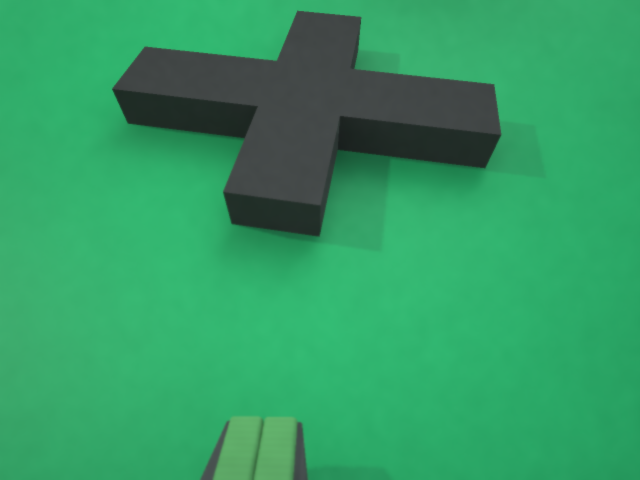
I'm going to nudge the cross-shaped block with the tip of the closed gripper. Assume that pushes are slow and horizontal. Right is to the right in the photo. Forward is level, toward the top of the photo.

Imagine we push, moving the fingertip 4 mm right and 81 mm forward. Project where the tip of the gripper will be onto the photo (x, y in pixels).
(297, 166)

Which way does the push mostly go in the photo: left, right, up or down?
up

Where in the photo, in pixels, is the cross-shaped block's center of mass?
(306, 104)

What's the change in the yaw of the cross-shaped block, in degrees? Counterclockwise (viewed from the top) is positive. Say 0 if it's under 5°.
0

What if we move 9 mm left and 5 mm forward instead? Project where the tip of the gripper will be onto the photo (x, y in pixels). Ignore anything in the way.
(223, 423)
